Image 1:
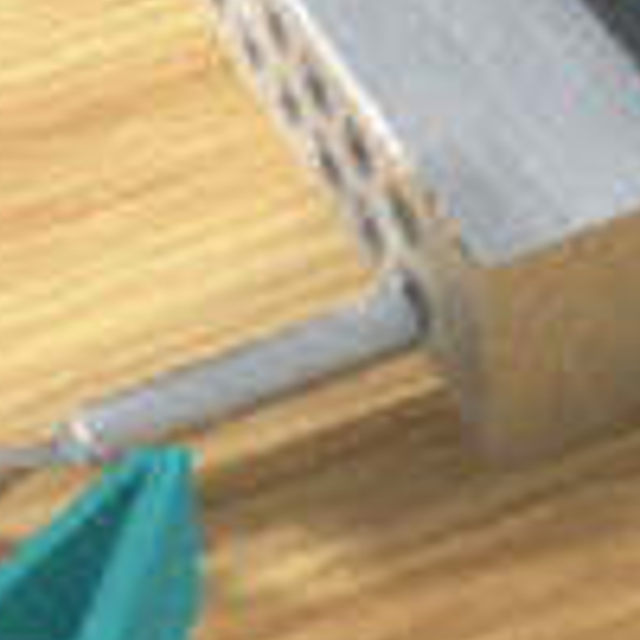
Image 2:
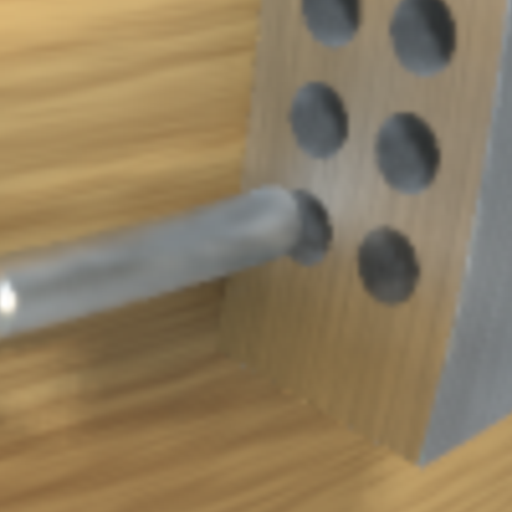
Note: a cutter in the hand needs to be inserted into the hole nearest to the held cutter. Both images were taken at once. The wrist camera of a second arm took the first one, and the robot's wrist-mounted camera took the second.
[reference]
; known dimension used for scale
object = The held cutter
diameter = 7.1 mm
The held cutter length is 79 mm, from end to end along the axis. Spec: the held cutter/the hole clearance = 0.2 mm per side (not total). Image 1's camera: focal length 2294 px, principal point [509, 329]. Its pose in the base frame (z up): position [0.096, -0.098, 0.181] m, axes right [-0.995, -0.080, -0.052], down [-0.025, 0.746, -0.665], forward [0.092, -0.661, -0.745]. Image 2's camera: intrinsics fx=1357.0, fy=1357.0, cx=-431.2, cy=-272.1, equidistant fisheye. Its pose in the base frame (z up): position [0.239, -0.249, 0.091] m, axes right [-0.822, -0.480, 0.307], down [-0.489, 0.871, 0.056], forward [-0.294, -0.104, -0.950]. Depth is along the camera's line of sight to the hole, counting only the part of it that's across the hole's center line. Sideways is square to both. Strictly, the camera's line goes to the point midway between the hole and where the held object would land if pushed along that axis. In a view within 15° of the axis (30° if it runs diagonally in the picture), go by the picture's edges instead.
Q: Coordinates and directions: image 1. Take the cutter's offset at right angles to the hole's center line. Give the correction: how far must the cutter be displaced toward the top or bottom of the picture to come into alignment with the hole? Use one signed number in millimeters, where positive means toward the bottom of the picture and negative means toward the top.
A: -2.1 mm
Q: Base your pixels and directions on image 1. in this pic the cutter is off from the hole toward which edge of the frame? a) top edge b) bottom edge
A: b
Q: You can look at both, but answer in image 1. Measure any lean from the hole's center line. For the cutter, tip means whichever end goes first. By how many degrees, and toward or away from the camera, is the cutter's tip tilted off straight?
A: 2 degrees, toward the camera.
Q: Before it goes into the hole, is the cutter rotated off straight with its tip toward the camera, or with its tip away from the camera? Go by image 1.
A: It's rotated with its tip toward the camera.
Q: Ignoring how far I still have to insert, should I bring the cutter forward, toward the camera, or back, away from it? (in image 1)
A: I should bring it forward.
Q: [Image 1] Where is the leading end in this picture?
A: [414, 315]
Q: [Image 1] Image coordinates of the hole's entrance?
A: [413, 293]
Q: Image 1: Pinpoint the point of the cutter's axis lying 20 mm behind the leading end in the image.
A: [230, 385]
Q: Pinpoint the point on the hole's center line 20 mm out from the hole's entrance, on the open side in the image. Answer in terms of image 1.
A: [229, 366]
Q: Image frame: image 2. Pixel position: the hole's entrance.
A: [303, 228]
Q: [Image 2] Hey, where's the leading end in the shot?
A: [279, 220]
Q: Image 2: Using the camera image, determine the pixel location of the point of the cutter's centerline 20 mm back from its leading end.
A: [126, 264]
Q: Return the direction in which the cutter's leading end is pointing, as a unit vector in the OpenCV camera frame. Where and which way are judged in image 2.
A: [0.95, 0.00, 0.30]
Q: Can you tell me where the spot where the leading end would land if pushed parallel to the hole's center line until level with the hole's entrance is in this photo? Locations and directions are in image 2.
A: [281, 219]
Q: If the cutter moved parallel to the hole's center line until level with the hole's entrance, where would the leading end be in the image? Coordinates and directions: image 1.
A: [416, 314]
